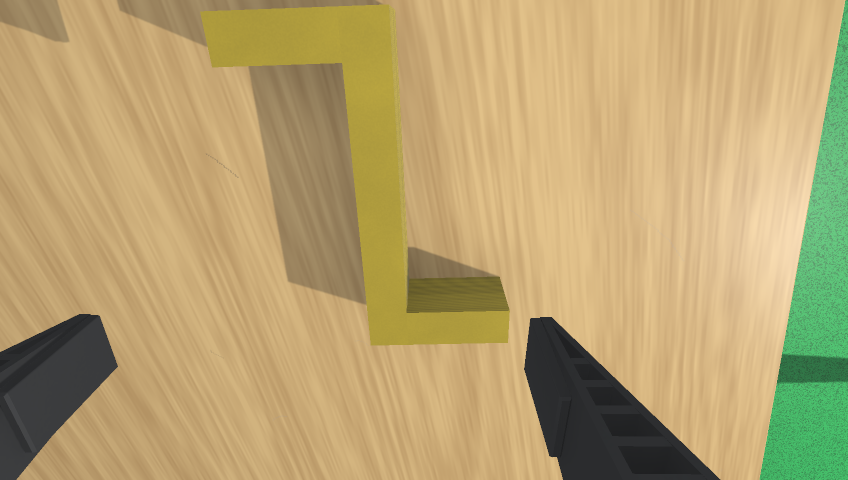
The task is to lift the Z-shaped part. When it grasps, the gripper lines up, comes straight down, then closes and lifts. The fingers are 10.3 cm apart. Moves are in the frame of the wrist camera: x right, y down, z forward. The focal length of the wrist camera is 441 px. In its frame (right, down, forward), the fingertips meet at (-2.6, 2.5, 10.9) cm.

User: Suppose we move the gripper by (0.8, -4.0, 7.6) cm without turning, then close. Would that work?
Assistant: No.
